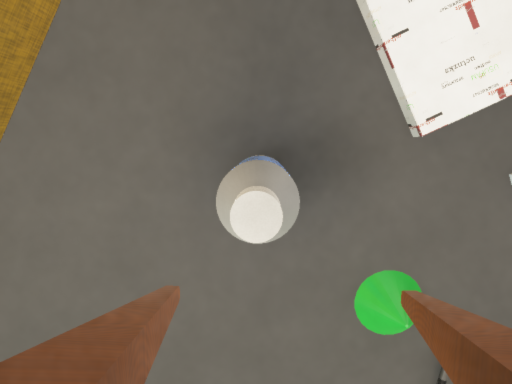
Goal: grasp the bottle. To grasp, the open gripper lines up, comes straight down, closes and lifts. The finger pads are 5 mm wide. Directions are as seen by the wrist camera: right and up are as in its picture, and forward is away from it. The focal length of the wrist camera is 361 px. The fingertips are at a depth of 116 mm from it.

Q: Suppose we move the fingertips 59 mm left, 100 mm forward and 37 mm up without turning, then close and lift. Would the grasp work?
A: No
